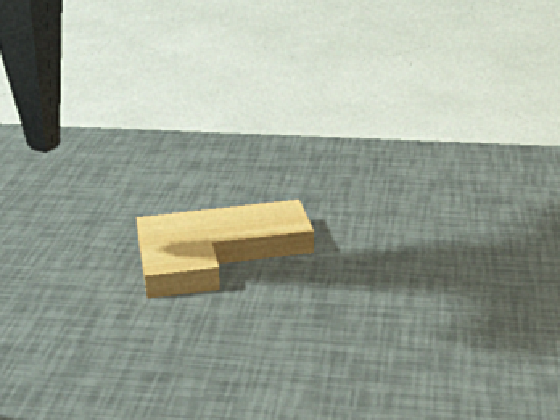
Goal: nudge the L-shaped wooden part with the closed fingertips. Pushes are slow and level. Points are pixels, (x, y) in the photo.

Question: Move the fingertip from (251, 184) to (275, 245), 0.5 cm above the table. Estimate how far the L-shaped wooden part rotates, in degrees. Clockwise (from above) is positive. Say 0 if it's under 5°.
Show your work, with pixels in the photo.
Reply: In the photo, it goes mostly down.
The center of mass is at (214, 242).
The push's line passes right of the center of mass.
Pushing down, right of the center of mass, turns it clockwise.
Answer: 38
